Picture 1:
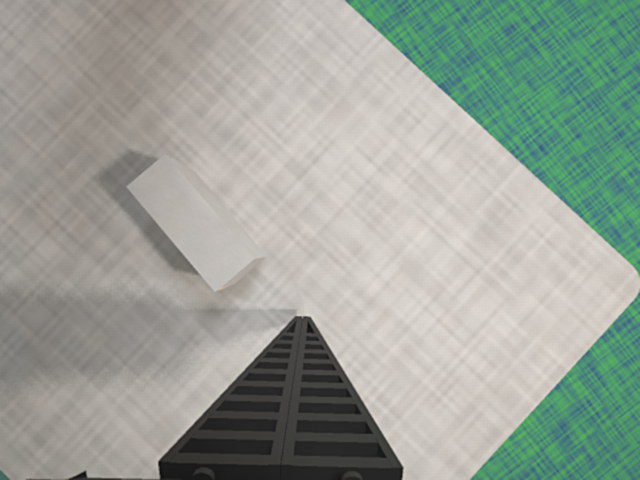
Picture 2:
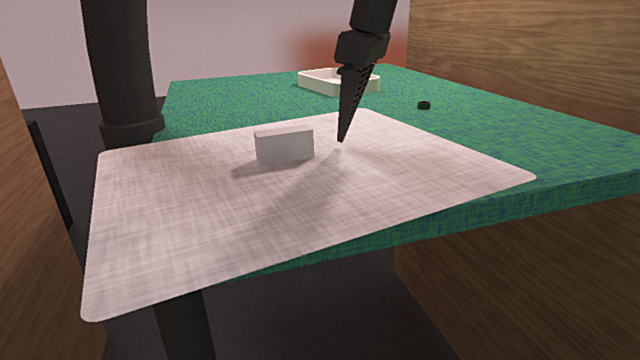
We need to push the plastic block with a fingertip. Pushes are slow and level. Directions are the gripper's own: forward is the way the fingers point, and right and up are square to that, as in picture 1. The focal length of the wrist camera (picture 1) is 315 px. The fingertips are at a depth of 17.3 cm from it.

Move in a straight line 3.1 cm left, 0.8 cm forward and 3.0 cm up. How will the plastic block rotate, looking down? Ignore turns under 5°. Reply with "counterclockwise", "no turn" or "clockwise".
no turn

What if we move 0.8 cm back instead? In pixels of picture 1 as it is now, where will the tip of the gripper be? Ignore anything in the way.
(301, 328)

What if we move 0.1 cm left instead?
(300, 321)
